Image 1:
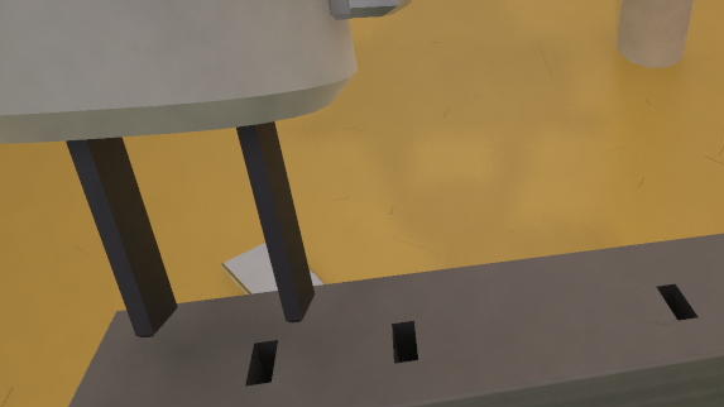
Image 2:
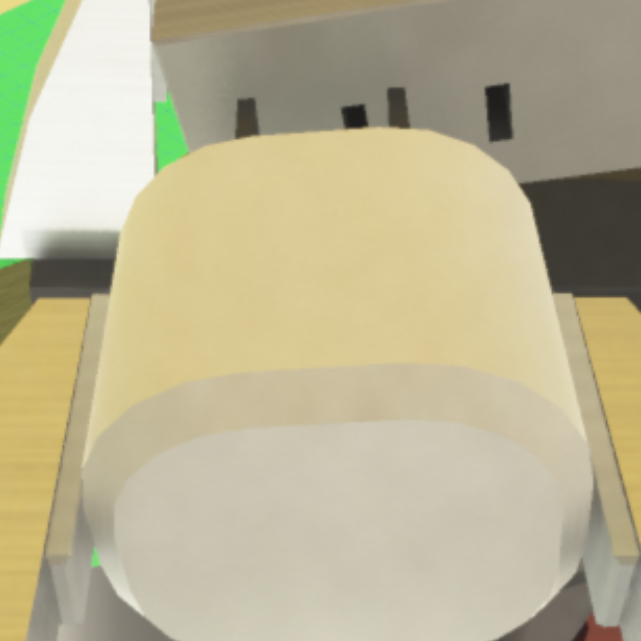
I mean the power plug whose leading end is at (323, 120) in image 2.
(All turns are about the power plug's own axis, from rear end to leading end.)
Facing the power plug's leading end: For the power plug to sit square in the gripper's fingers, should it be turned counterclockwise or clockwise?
counterclockwise
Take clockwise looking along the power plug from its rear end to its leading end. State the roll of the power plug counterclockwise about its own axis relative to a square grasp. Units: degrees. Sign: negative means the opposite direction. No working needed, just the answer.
5
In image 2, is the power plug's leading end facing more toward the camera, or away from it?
away
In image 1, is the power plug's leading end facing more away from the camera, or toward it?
away
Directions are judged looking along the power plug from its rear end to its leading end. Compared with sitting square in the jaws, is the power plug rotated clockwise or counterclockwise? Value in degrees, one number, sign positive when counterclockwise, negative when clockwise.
5
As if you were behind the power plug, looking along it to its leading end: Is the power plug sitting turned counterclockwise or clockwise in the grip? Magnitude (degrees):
counterclockwise, 5°
